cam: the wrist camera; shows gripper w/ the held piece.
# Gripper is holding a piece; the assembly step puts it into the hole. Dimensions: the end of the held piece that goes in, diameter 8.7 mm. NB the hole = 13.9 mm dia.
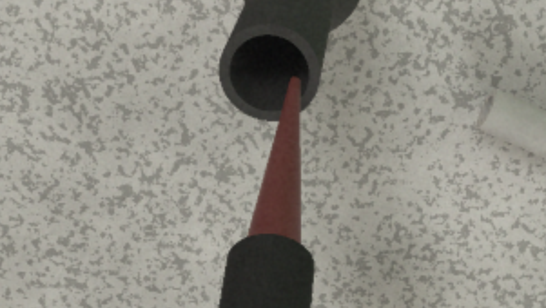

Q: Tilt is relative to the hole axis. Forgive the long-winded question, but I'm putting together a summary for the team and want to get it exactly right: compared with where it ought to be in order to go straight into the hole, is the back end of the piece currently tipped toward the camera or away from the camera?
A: Away

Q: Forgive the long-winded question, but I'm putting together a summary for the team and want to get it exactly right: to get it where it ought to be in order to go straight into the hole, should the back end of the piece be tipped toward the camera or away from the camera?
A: Toward
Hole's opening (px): [269, 73]
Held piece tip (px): [295, 81]
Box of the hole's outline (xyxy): [229, 34, 309, 111]
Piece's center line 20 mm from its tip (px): [284, 159]
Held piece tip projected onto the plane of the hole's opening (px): [296, 76]
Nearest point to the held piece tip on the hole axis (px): [267, 78]
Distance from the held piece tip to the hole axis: 4.7 mm
